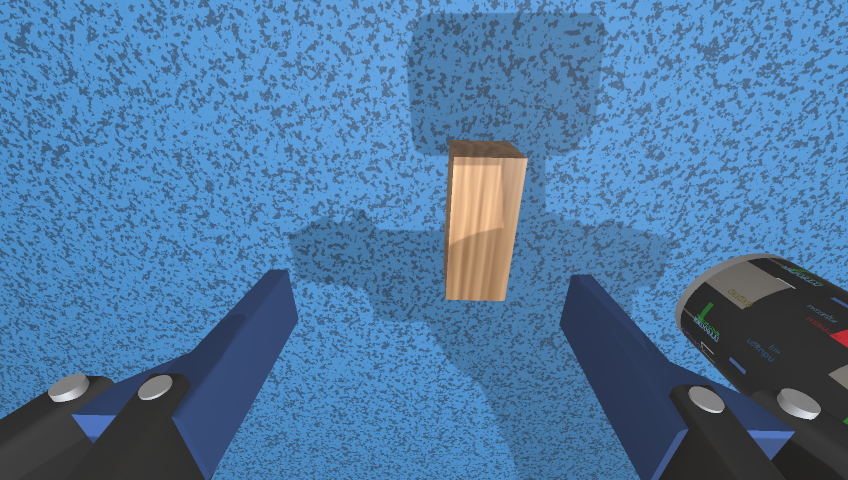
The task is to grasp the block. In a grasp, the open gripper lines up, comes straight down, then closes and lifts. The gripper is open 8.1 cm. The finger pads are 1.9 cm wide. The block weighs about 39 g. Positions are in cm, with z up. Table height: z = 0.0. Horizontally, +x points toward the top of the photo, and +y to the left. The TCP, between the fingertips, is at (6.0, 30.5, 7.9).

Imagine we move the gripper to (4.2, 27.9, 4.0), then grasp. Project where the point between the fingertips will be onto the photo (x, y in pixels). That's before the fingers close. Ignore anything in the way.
(488, 276)

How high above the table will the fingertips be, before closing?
4.0 cm

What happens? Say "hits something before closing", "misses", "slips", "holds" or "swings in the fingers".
misses

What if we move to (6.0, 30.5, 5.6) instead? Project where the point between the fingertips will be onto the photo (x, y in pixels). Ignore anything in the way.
(429, 259)

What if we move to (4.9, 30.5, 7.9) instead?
(428, 328)

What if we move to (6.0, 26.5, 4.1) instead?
(529, 240)

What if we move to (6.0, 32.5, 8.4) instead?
(356, 307)
